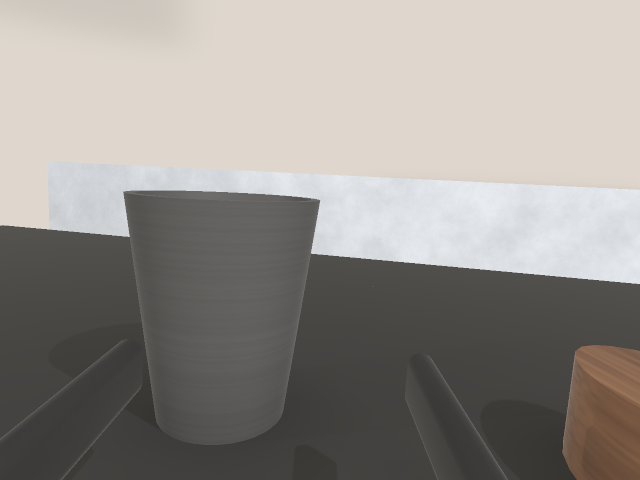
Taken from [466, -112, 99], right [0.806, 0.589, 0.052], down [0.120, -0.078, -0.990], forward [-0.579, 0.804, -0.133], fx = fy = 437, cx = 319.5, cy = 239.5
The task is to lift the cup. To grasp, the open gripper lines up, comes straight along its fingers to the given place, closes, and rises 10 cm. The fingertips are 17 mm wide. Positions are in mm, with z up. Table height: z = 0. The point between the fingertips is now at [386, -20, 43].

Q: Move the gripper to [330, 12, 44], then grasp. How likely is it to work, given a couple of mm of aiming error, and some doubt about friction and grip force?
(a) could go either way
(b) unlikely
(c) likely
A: c
